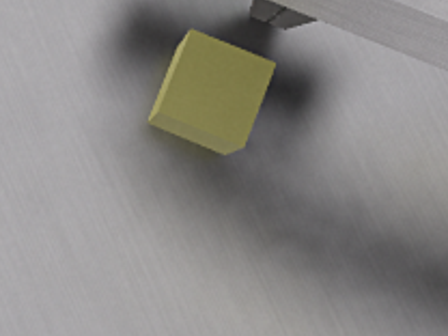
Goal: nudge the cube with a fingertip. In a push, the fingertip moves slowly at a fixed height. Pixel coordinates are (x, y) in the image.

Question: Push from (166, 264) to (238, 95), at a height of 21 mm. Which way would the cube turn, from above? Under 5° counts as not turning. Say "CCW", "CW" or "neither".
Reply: CCW
